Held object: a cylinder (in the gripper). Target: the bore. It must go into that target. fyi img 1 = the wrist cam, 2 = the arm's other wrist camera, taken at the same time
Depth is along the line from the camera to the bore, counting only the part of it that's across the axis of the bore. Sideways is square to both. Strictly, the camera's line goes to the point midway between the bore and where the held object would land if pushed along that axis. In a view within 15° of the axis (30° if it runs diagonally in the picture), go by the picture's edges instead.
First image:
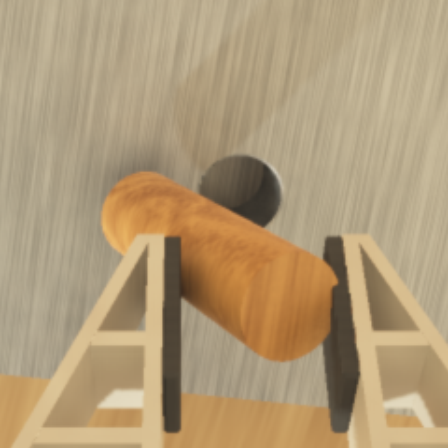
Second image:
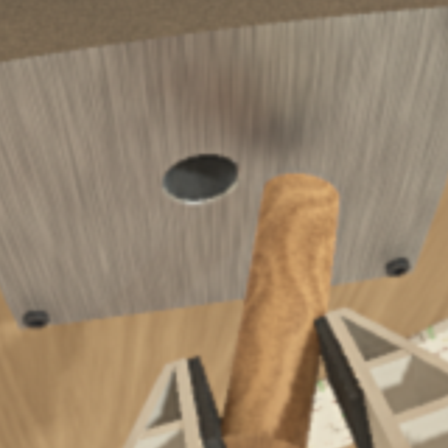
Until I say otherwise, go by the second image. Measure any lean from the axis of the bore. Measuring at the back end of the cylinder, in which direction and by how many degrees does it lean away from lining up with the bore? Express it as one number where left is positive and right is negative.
+19°

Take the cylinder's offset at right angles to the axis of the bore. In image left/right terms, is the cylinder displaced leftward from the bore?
No
